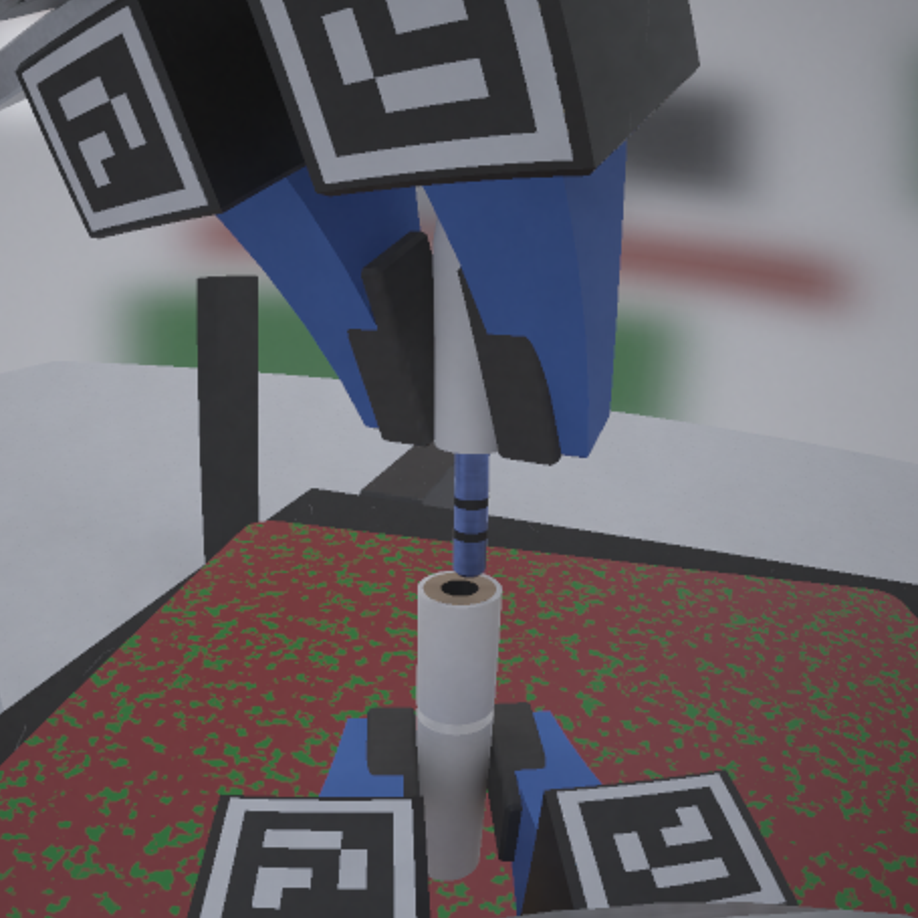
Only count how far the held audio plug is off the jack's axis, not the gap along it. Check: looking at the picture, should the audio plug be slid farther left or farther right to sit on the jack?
Farther left

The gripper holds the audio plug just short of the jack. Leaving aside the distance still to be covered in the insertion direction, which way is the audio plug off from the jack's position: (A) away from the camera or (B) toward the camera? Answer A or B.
B
